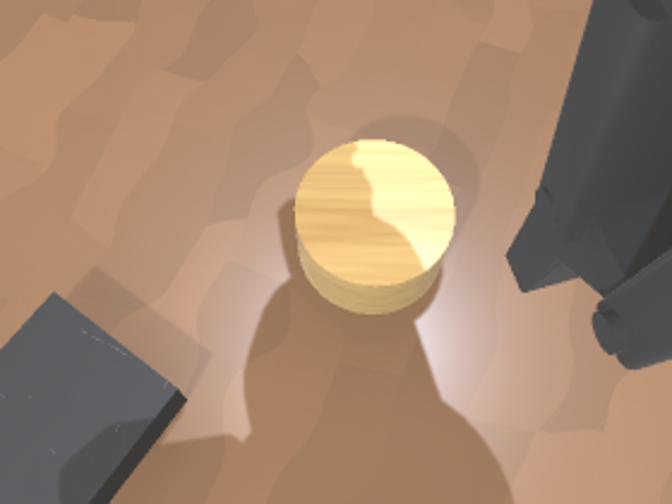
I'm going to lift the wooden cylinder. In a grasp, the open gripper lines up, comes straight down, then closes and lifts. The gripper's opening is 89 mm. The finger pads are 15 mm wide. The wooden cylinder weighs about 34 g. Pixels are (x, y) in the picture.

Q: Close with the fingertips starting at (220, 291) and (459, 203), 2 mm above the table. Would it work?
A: Yes
